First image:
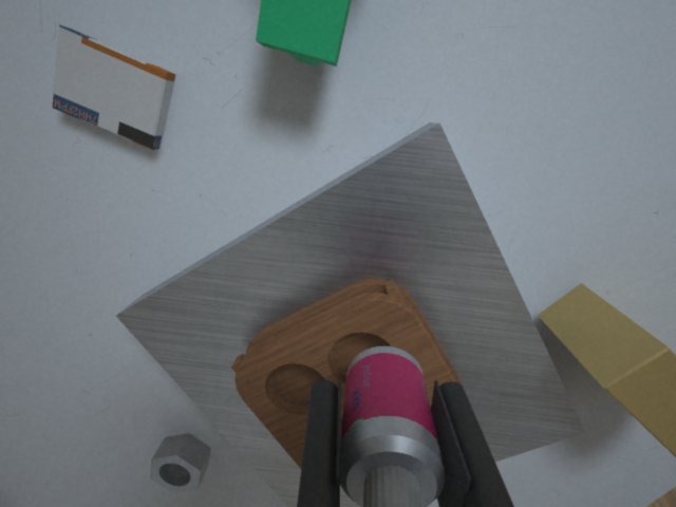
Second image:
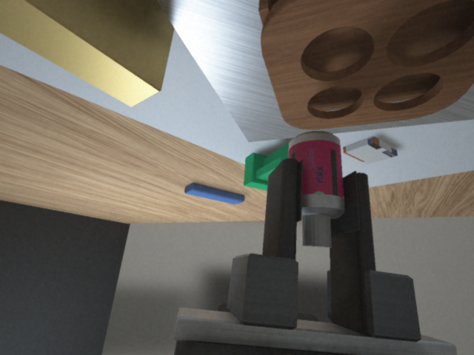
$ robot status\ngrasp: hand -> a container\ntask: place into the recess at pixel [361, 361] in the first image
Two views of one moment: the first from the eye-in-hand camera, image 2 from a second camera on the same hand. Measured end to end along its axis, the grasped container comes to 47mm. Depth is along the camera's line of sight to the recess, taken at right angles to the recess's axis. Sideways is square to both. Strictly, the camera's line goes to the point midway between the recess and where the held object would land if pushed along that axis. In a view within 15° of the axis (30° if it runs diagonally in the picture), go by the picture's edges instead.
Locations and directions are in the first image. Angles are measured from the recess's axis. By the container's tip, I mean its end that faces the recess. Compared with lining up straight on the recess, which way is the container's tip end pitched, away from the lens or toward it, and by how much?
Away from the lens, 2°
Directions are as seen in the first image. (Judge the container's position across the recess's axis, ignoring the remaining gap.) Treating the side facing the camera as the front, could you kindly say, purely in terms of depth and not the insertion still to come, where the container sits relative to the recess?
In front of it
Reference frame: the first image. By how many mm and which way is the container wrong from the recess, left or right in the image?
7.0 mm right
